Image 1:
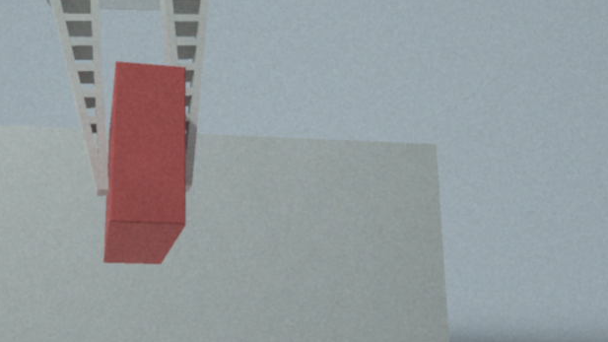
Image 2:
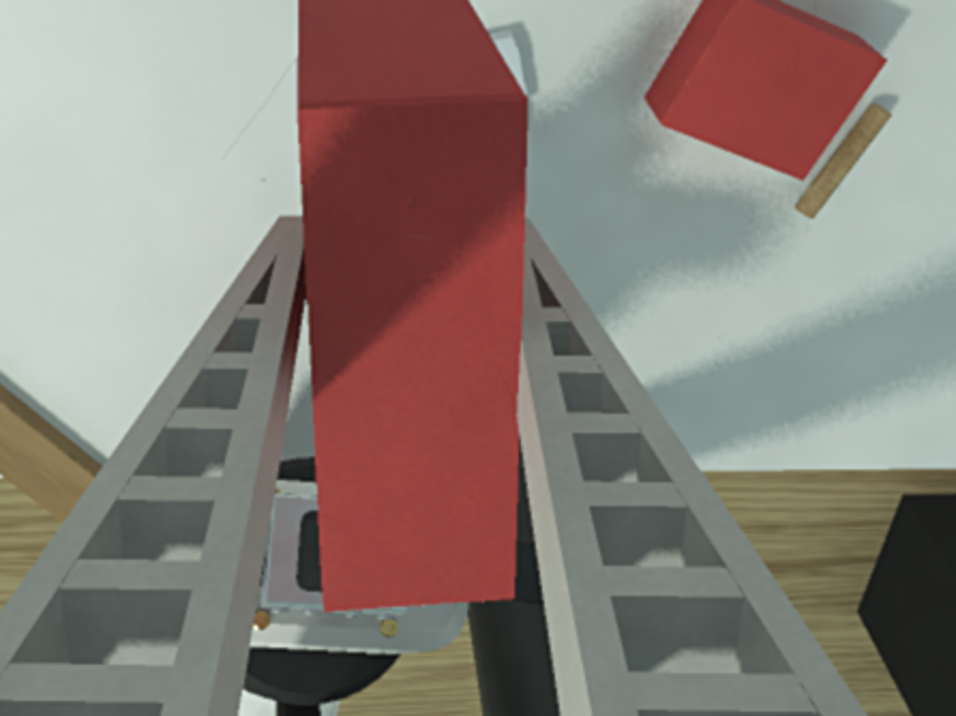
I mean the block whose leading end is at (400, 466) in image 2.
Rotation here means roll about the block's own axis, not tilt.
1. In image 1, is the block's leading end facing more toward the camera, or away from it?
toward
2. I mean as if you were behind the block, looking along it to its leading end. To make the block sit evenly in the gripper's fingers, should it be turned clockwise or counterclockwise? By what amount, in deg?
5.1° clockwise
